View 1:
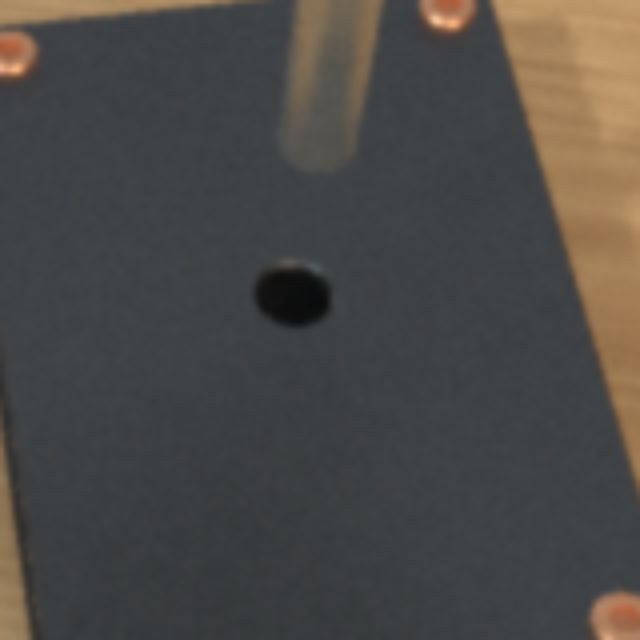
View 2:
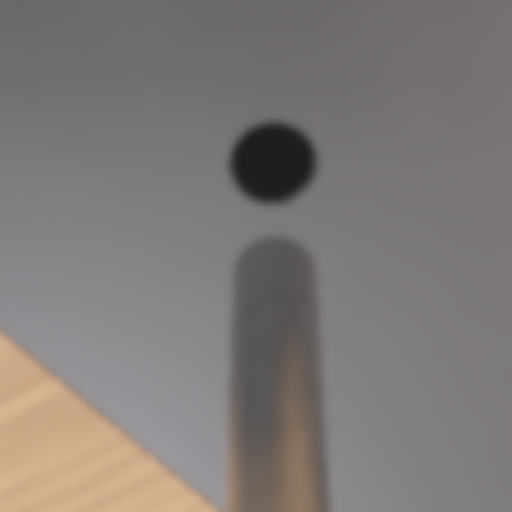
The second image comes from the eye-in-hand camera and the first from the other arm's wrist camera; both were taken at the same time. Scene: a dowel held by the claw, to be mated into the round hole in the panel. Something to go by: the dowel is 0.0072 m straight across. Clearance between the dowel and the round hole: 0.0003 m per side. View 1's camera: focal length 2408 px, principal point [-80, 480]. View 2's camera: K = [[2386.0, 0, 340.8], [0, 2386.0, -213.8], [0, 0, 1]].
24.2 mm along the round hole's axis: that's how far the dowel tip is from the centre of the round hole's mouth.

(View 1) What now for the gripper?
It's lined up and straight, so guide it straight in.
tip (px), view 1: [316, 142]
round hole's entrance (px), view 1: [294, 293]
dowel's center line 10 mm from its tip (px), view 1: [328, 69]
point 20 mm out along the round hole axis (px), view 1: [313, 168]
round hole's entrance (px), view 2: [273, 163]
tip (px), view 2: [275, 276]
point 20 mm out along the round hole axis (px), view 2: [274, 252]
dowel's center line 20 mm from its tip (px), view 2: [276, 388]
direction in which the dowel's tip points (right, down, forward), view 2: [-0.03, -0.23, 0.97]
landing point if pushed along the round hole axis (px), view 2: [274, 166]
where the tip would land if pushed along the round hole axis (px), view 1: [293, 295]
